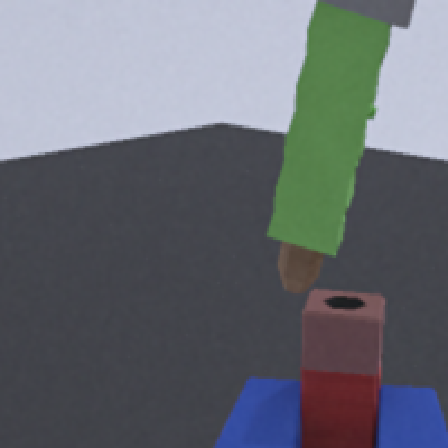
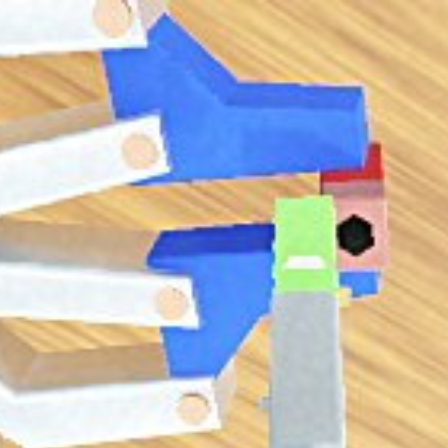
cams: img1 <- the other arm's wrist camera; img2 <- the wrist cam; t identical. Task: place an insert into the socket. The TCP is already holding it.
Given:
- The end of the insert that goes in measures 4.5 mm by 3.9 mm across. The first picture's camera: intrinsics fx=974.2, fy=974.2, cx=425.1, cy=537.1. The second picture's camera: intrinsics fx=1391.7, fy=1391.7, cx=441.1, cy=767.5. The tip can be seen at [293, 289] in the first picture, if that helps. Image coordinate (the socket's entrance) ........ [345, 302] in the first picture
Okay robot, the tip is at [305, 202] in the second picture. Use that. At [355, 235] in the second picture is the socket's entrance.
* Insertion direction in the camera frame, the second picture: [-0.06, -0.62, 0.78]
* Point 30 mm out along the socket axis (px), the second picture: [359, 328]
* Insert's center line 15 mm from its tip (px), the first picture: [325, 148]
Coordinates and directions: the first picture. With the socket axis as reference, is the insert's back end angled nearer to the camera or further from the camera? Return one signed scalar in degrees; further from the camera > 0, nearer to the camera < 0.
-1
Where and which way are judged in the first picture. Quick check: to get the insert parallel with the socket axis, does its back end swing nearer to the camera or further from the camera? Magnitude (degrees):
1 degree further
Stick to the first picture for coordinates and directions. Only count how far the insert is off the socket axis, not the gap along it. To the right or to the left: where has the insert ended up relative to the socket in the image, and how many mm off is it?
To the left, 6 mm
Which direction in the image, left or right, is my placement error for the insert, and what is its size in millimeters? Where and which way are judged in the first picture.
Left, 6 mm
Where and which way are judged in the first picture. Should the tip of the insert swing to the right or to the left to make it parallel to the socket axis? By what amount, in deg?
11 degrees right
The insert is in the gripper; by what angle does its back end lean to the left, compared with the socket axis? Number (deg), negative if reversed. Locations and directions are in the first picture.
-11
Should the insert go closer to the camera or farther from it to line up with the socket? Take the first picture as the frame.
Farther
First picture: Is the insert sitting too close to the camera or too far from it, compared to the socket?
Too close
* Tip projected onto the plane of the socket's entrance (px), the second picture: [305, 194]
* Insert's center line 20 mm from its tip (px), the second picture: [306, 294]
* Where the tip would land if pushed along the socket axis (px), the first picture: [293, 315]
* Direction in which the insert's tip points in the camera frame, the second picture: [-0.07, -0.77, 0.64]
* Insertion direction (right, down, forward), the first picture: [-0.08, 0.84, 0.54]
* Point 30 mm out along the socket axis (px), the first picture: [356, 6]
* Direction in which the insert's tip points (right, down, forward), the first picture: [-0.28, 0.80, 0.52]
